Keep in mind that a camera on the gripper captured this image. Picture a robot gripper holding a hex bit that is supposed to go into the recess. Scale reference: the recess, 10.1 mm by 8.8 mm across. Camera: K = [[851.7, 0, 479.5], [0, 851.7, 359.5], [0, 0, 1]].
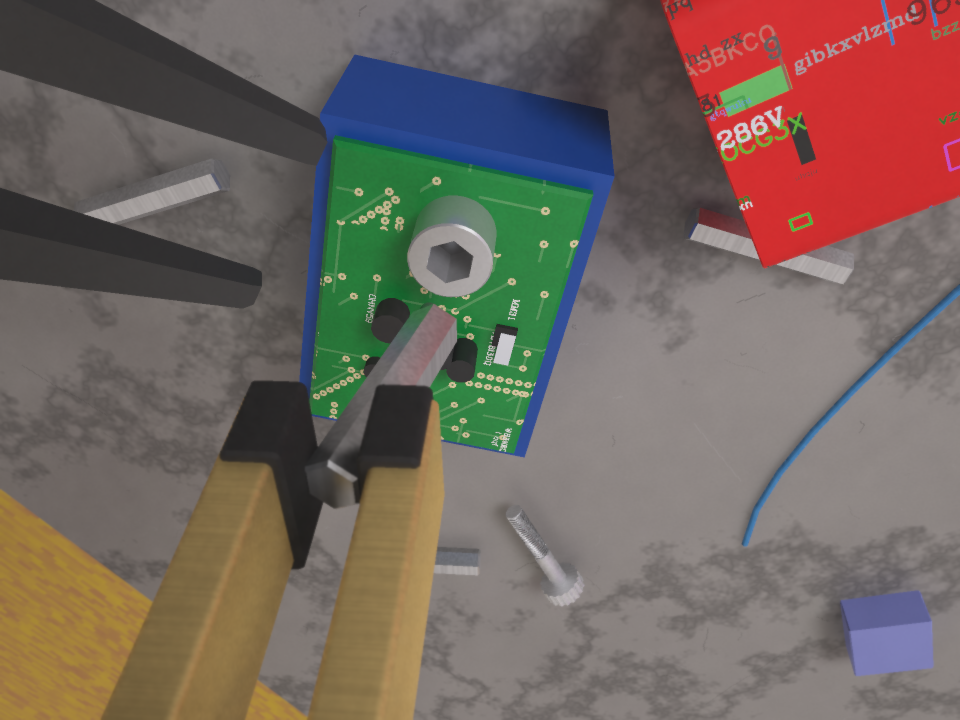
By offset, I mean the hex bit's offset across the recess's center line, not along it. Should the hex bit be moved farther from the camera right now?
Yes

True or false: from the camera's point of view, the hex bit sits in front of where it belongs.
True

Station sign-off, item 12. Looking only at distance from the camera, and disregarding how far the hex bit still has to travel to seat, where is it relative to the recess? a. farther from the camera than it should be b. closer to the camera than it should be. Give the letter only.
b

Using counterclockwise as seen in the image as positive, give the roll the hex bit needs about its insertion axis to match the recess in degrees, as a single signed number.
-12

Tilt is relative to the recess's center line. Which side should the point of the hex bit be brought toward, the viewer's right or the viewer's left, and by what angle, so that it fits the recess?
The viewer's left, 13°
